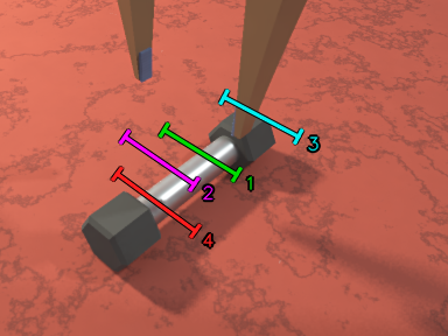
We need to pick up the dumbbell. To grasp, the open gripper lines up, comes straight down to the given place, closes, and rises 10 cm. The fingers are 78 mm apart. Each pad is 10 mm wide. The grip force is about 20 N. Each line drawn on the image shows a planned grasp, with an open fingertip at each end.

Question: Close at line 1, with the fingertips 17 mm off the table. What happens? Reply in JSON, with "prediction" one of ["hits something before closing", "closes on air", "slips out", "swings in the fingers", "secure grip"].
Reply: {"prediction": "swings in the fingers"}
